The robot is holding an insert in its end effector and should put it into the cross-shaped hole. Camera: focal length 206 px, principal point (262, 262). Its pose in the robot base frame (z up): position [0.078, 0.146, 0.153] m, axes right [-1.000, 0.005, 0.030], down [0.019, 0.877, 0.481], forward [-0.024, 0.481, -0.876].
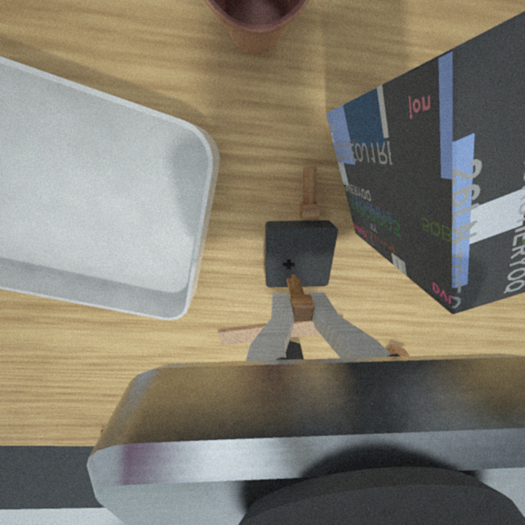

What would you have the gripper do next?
It's lined up and straight, so guide it straight in.

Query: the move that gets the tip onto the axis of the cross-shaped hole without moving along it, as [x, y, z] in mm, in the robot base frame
[-0.1, -0.2, 0.0]

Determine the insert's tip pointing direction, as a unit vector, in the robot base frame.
[0.00, 0.00, -1.00]

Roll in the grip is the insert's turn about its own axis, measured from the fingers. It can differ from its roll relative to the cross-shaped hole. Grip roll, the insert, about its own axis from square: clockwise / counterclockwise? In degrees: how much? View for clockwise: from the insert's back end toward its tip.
0°

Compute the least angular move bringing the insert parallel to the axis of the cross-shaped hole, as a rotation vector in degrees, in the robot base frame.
[0, 0, 0]
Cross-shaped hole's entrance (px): (288, 264)
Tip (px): (292, 279)
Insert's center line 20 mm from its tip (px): (298, 298)
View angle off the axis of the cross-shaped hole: 31°
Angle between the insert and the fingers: 0°
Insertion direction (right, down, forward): [-0.03, -0.48, 0.88]
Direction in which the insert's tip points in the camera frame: [-0.03, -0.48, 0.88]
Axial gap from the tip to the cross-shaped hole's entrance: 20.6 mm
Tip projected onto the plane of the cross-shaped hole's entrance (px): (288, 264)
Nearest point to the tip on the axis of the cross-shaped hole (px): (293, 279)
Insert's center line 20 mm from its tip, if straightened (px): (298, 298)
